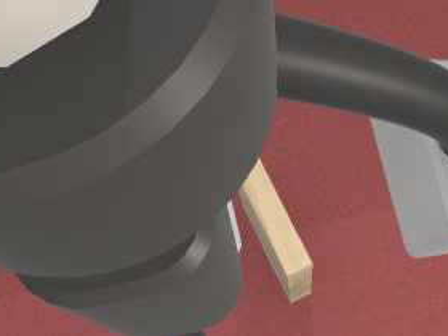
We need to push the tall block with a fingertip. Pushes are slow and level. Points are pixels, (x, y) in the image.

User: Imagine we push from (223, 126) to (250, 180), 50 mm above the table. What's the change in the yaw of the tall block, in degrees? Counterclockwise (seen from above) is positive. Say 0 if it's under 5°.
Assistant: 0

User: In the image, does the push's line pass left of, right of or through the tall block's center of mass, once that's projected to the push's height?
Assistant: Through it

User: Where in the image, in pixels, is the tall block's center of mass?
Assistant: (273, 231)

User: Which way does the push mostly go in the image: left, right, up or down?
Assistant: down
